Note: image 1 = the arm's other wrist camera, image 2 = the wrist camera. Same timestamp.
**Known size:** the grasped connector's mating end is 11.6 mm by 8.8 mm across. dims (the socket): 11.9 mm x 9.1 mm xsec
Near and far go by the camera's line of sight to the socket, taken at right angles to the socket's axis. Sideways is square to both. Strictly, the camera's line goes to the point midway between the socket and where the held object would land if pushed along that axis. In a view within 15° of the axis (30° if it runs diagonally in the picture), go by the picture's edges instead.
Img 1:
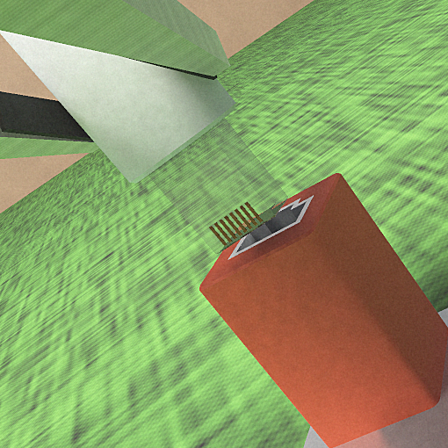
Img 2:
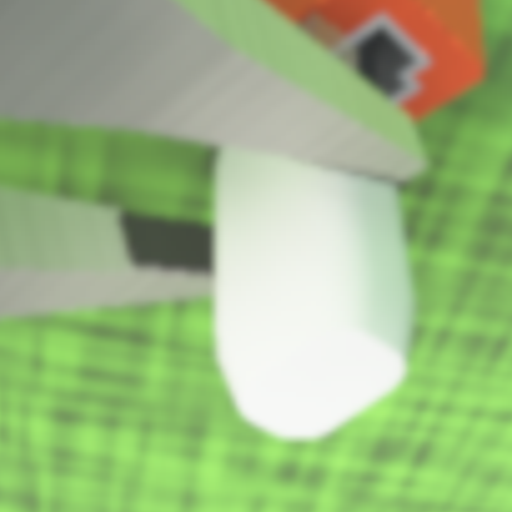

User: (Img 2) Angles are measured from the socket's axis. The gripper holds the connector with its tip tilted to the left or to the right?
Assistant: The tip is tilted to the left.
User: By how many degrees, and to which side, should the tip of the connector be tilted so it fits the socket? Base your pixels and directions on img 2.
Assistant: 5° to the right
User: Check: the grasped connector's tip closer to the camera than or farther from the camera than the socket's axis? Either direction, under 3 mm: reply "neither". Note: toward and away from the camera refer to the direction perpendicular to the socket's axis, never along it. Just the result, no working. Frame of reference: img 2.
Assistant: Closer
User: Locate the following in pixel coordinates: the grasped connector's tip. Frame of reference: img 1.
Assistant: (253, 226)
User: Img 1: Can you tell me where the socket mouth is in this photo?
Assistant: (271, 227)
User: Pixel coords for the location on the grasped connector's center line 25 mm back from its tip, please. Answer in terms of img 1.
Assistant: (138, 88)
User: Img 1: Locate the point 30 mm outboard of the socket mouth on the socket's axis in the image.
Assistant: (152, 68)
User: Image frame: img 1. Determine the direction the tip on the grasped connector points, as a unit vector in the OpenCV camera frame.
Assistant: [0.58, 0.77, 0.25]
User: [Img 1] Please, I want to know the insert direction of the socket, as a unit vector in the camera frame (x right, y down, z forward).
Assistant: [0.52, 0.79, 0.33]
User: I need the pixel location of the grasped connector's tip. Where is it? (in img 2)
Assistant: (297, 57)
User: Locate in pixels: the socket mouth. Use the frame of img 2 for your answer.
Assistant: (362, 69)
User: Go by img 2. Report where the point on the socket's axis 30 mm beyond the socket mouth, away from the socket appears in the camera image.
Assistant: (356, 251)
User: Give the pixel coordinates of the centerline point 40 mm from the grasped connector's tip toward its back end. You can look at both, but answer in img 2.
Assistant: (314, 324)
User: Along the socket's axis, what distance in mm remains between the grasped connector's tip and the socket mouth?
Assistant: 4.0 mm
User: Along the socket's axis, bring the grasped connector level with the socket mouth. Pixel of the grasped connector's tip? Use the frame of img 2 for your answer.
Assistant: (299, 37)
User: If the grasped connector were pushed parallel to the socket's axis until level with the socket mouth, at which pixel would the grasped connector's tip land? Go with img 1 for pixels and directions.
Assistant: (269, 247)
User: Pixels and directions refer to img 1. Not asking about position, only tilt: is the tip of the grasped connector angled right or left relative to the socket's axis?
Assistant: Right
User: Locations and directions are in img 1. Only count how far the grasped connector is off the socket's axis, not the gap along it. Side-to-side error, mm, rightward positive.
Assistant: -2.1 mm
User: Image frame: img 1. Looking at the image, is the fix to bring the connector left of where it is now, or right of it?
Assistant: The fix is to bring it right.
